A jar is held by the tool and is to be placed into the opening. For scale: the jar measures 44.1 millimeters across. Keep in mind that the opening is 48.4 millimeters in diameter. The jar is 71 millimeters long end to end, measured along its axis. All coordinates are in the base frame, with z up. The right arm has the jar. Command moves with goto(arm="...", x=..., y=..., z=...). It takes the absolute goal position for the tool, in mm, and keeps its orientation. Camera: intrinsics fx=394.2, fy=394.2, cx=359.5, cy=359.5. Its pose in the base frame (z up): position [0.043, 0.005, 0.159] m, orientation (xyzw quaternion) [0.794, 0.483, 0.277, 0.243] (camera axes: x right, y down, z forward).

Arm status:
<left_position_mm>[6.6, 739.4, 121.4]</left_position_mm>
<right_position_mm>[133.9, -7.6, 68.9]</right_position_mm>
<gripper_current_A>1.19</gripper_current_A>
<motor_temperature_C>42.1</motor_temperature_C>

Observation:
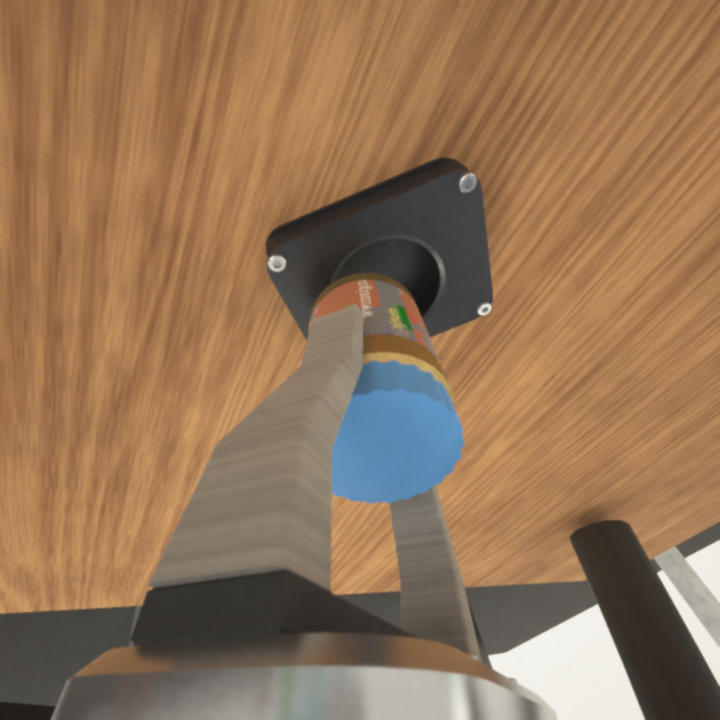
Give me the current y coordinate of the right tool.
-7.6

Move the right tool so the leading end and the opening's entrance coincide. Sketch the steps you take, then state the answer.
Now at [133.9, -7.6, 68.9]
Move by [1.9, 14.0, -14.1]
x: 133.9 + 1.9 = 135.8
y: -7.6 + 14.0 = 6.4
z: 68.9 - 14.1 = 54.8
Answer: goto(arm="right", x=135.8, y=6.4, z=54.8)

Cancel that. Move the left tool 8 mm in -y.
goto(arm="left", x=6.6, y=731.4, z=121.4)
